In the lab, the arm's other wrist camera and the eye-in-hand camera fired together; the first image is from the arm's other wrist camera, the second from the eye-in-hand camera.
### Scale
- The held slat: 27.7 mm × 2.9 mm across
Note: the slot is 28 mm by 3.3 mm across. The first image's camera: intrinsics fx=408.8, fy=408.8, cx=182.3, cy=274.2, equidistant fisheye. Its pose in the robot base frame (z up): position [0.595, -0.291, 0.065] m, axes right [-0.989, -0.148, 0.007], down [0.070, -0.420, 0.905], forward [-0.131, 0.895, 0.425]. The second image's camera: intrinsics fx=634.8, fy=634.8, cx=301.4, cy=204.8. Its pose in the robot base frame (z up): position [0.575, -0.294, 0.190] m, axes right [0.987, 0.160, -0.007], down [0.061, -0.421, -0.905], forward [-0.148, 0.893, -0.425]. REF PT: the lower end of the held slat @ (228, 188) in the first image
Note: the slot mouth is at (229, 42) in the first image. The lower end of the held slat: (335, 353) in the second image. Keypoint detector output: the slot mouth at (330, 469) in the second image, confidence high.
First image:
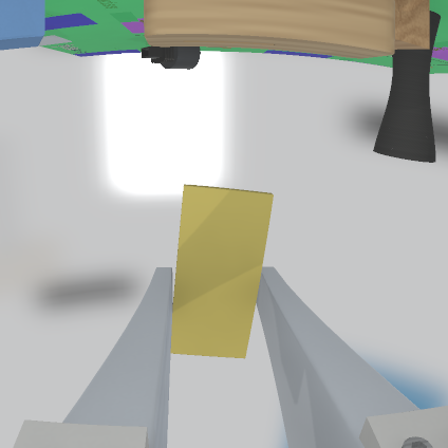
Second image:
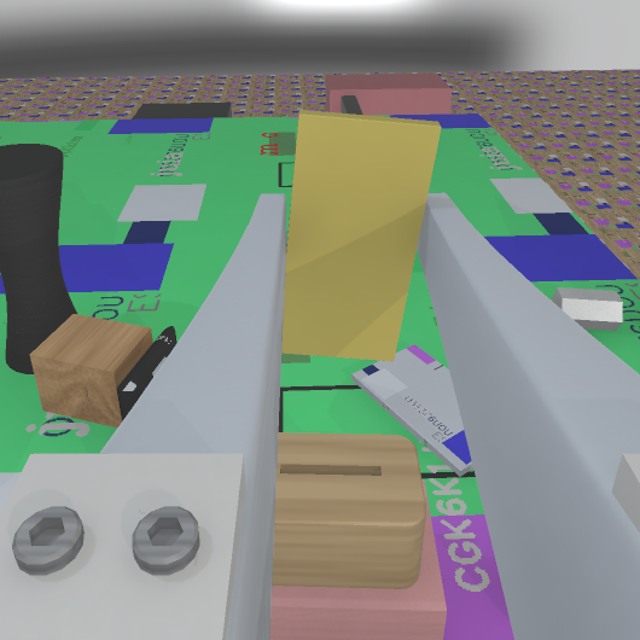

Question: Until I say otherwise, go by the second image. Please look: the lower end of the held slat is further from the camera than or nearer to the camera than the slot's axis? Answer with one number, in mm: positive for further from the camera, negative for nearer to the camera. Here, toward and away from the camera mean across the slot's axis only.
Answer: -6.6
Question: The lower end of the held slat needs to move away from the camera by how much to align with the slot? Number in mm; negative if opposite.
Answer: 6.6
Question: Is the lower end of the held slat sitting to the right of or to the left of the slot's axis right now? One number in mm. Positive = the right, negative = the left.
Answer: 0.7
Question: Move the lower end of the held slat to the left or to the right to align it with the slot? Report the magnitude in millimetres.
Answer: 0.7 mm left
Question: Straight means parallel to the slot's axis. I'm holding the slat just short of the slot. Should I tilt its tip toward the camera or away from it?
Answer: Toward the camera.
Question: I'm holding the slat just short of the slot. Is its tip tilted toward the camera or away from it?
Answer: Away from the camera.
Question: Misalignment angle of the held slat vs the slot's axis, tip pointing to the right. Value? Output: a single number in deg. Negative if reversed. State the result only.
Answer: -6
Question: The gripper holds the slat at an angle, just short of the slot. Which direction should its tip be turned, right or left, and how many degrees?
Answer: Right, 6 degrees
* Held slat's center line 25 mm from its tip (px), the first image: (219, 264)
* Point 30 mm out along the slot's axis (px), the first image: (228, 136)
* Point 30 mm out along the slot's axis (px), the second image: (332, 385)
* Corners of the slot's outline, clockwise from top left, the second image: (280, 464), (380, 466), (381, 475), (280, 473)
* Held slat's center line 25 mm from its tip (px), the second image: (348, 266)
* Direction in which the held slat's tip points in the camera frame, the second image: [-0.09, 0.88, 0.47]
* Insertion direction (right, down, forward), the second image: [0.01, 0.91, 0.43]
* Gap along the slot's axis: 45.4 mm
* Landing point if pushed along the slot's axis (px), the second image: (332, 489)
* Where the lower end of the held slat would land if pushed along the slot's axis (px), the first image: (230, 39)
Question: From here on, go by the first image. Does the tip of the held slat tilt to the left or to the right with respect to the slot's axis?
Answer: Right
